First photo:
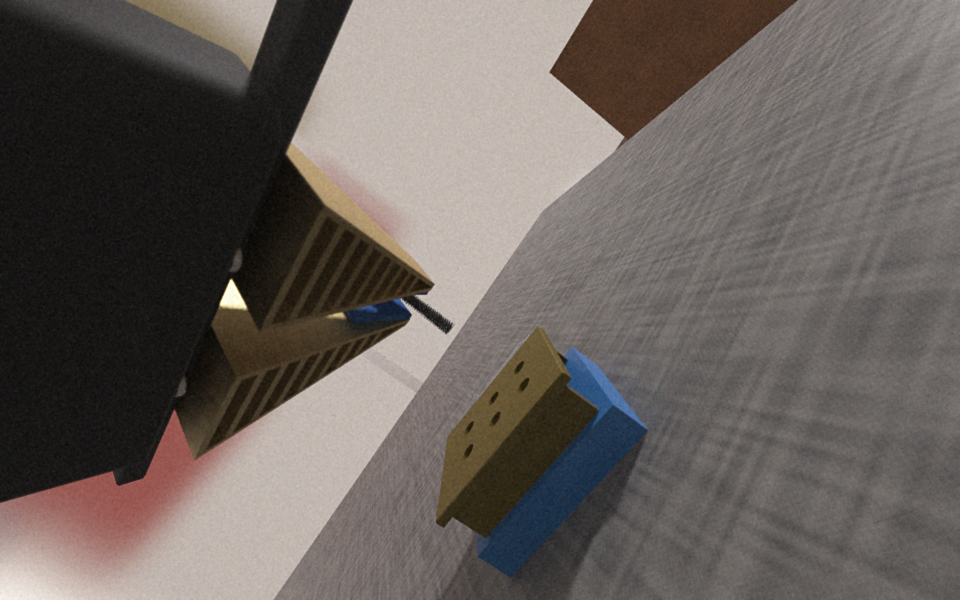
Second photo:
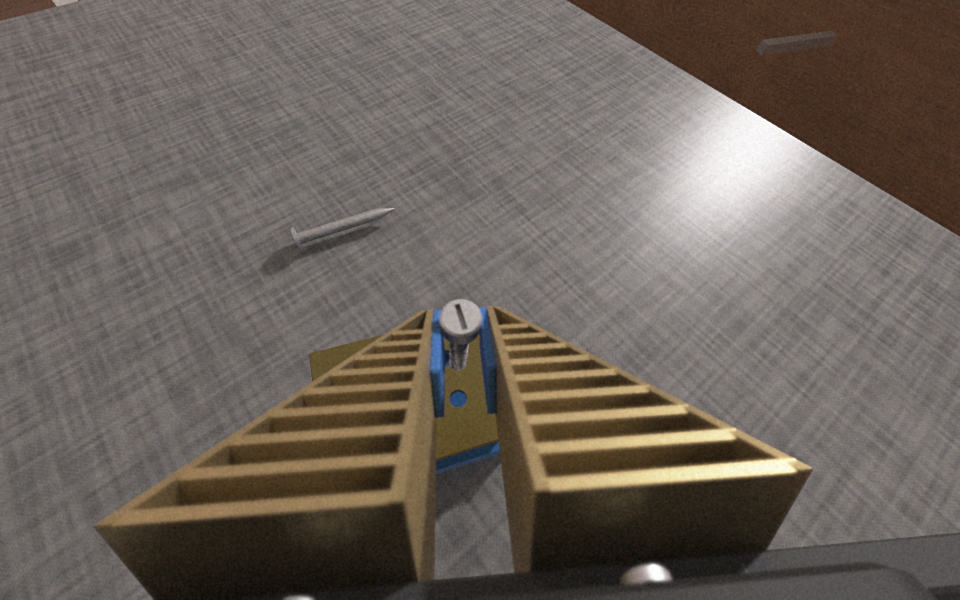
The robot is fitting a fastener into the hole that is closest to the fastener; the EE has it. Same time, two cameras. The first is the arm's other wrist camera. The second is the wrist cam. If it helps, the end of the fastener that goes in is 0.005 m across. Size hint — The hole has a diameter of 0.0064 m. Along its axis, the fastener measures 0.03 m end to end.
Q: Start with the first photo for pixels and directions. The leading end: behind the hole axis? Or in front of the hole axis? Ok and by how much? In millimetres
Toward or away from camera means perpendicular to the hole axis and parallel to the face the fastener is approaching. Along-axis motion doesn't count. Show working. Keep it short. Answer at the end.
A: The first photo: leading end at (450, 329), hole at (523, 385)
The second photo: leading end at (458, 363), hole at (458, 398)
Let g be the gap along the axis, d the offset away from the first photo's camera, and s the offset downward in the first photo
s ≈ -1.2 mm
In the first photo it looks 30.4 mm out along the axis: 0.94 g + 0.34 d = 30.4
In the second photo it looks 9.8 mm out along the axis: 0.25 g + 0.84 d - 0.48 s = 9.8
Solving: g = 31.8 mm, d = 1.5 mm
Answer: 1.5 mm behind
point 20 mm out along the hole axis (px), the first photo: (476, 352)
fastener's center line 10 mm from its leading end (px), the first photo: (426, 311)
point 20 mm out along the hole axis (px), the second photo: (457, 381)
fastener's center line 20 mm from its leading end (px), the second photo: (459, 335)
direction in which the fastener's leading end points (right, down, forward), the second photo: [-0.07, 0.48, 0.87]
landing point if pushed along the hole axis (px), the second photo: (458, 393)
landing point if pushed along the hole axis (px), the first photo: (524, 381)
